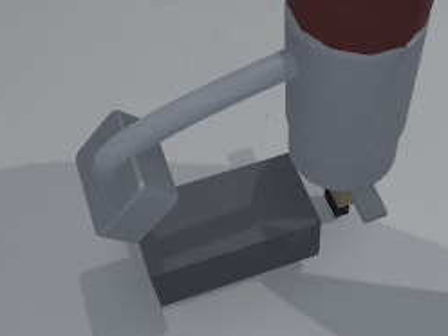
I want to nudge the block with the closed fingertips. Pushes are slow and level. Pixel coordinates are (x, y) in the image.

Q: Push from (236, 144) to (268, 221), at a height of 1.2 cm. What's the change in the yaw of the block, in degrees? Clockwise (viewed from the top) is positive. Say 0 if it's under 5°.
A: 37
